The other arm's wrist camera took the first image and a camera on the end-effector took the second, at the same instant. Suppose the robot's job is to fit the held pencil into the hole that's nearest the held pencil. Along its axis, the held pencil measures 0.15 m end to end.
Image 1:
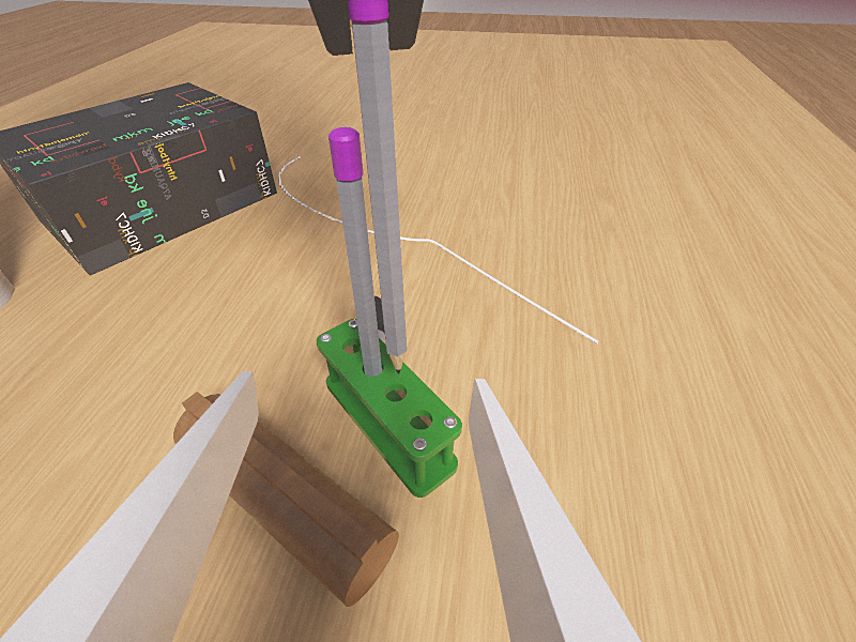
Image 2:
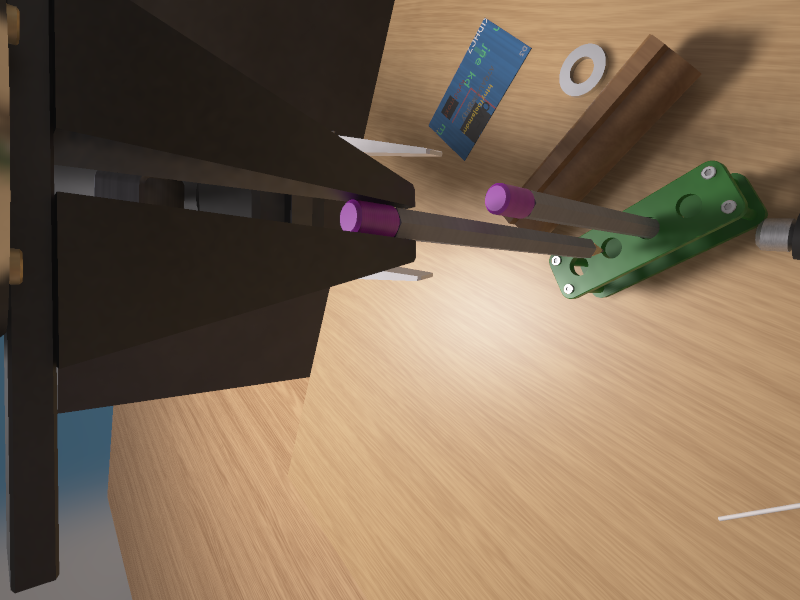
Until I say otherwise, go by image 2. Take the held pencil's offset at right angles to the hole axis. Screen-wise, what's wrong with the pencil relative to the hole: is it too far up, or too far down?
It's too far down on the screen.
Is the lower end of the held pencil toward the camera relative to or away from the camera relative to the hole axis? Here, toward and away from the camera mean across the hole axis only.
Toward
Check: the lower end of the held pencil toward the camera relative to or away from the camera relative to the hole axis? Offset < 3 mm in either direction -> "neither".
neither
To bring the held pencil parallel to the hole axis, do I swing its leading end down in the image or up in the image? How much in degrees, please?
Up, 1°
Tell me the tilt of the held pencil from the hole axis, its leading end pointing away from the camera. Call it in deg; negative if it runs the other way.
+1
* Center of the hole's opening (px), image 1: (395, 392)
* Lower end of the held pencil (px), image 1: (398, 373)
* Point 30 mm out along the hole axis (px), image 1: (392, 349)
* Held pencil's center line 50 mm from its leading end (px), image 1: (391, 288)
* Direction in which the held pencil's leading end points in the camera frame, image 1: [0.02, 0.72, 0.69]
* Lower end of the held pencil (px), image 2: (602, 251)
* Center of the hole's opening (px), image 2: (611, 248)
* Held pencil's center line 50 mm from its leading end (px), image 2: (547, 243)
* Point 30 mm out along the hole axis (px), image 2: (581, 244)
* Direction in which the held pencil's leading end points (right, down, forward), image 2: [0.75, -0.01, 0.67]
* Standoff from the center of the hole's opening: 12 mm
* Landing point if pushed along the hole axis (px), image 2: (614, 252)
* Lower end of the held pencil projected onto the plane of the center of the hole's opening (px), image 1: (399, 389)
